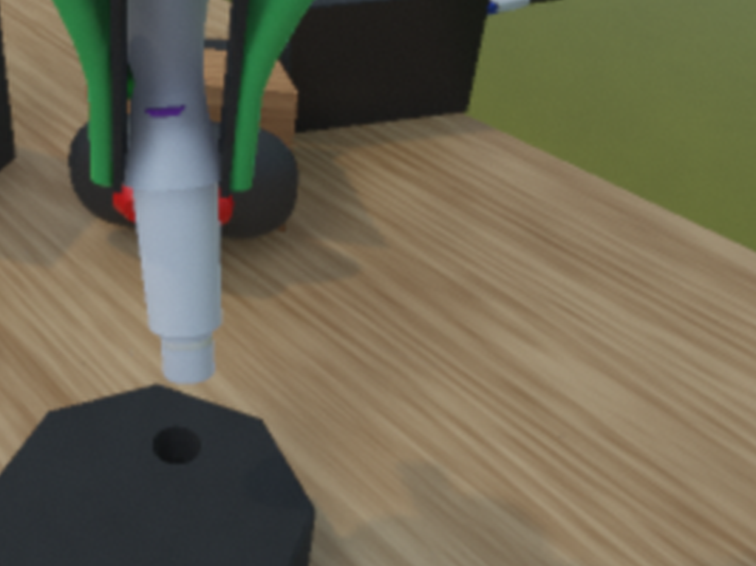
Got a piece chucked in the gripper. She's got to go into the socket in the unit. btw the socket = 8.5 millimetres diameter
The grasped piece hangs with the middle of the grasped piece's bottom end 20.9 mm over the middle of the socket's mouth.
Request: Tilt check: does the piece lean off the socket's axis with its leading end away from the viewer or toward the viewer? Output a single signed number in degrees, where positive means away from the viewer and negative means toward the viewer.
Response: -21

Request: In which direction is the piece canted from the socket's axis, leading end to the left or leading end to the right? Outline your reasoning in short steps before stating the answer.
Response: Leading end at [189, 373]
50 mm back along its center line: [164, 47]
If it were straight, that would be at [193, 81]
The difference has a component of 29.9 px to the left
At about 7.51 px/mm, that's 29.9 / 7.51 = 4.0 mm
Its back end leans asin(4.0 / 50) = 5° that way, so its leading end points to the right
So: right

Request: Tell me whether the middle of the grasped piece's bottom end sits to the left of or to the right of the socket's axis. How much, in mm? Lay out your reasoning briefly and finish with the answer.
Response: Leading end at [189, 373], socket at [176, 445]
Gap along the axis ≈ 20.9 mm
Pushed straight in, it lands at [188, 464]
Its miss has a component of 11.7 px to the right
Scale that way ≈ 5.91 px/mm
Offset = 11.7 / 5.91 = 2.0 mm
So: 2.0 mm right

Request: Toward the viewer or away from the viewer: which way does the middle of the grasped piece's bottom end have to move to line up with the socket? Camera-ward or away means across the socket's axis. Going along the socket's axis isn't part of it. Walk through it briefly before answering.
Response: Leading end at [189, 373], socket at [176, 445]
Gap along the axis ≈ 20.9 mm
Pushed straight in, it lands at [188, 464]
Its miss has a component of 19.0 px toward the viewer
Scale that way ≈ 4.59 px/mm
Offset = 19.0 / 4.59 = 4.1 mm
So: away

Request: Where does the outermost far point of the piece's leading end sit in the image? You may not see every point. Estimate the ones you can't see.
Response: [190, 363]

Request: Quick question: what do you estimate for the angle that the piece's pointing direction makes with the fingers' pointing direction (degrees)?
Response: 31

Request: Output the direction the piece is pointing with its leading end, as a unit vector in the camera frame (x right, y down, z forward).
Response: [0.08, 0.97, 0.24]
